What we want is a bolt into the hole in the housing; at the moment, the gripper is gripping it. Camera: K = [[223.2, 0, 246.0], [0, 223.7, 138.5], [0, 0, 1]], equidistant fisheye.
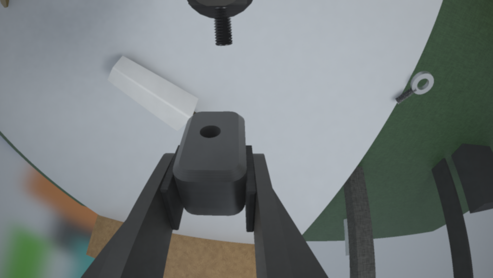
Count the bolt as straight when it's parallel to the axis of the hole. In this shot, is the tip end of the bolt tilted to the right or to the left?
It's tilted to the right.
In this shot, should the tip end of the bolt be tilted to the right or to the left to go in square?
It should be tilted to the left.
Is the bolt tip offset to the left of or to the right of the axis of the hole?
right
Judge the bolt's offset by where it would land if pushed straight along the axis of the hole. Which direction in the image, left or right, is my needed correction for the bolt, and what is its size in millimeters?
Left, 4.9 mm
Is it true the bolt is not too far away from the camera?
No
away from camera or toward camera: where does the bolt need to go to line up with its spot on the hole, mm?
toward camera, 11.9 mm
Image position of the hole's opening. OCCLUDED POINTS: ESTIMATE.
(210, 131)
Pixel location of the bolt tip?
(224, 44)
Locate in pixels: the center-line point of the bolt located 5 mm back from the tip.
(222, 26)
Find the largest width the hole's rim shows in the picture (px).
21
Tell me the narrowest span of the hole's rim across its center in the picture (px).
12
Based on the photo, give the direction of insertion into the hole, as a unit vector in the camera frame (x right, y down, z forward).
[-0.03, 0.79, 0.62]
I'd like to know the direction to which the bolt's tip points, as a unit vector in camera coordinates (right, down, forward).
[0.03, 0.81, 0.59]
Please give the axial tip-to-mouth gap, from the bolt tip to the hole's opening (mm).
21.1
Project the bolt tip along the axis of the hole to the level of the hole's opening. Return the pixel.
(225, 108)
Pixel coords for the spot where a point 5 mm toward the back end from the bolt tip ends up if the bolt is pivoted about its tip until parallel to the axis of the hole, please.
(223, 26)
